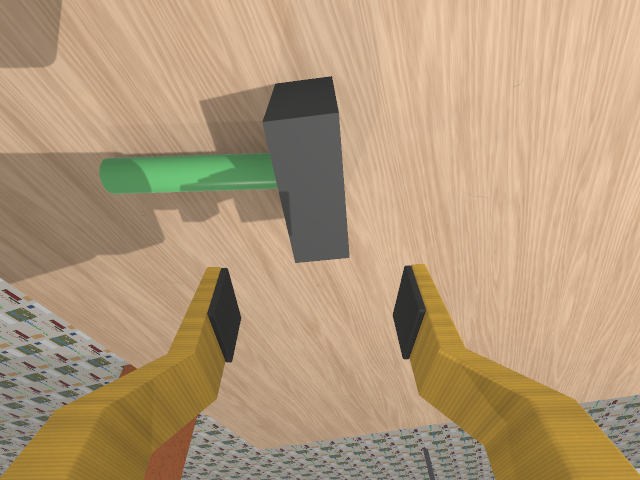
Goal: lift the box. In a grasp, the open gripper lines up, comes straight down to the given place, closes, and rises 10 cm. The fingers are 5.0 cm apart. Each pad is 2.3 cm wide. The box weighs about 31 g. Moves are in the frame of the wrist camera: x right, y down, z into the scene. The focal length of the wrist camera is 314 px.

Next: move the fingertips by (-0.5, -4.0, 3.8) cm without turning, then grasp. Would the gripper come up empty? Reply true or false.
true
